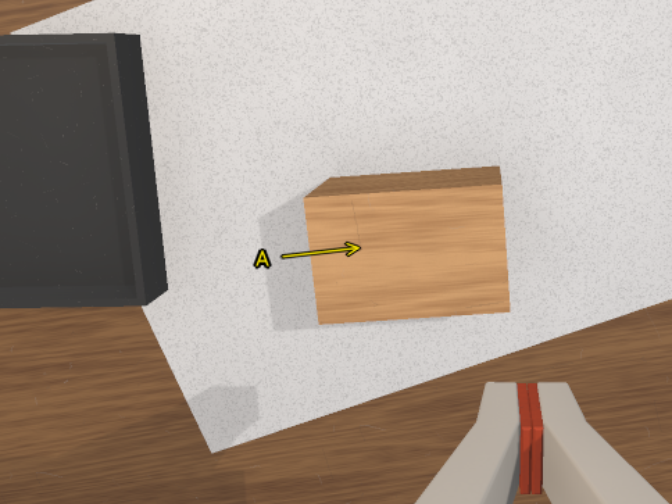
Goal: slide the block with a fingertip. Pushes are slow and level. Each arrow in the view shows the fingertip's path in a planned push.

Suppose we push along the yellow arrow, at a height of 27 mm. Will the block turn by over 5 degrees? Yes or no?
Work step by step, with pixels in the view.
The push goes from (282, 256) to (358, 247).
In the view, it goes mostly right.
The center of mass is at (414, 240).
The push's line passes through the center of mass.
Pushing right, through the center of mass, slides it with almost no turn.
Answer: No
